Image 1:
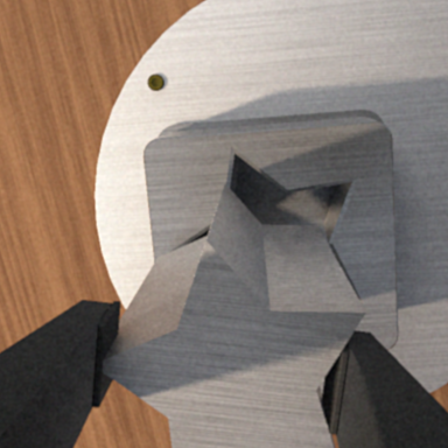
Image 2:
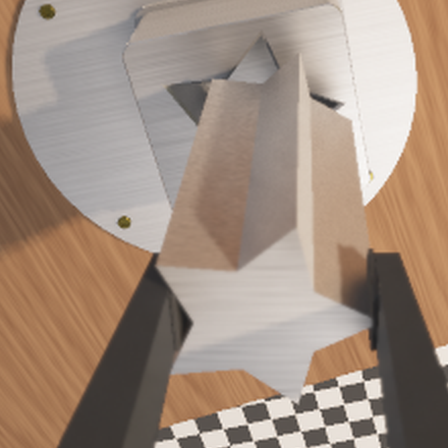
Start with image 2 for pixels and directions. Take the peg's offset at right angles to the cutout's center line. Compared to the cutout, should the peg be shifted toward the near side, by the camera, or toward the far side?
Toward the far side, 4 mm.

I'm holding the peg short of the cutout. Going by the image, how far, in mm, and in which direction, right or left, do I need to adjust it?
7 mm, left

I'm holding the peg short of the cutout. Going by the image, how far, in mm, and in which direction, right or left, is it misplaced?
7 mm, right

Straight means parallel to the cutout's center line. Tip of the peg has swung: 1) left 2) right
2

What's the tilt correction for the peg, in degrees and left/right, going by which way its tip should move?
3° left

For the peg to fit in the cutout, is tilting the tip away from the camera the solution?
Yes

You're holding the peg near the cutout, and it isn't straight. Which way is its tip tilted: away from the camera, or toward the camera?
toward

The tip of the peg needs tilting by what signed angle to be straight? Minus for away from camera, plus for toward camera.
-2°

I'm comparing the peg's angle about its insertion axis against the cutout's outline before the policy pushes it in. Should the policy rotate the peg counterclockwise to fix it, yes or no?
Yes.
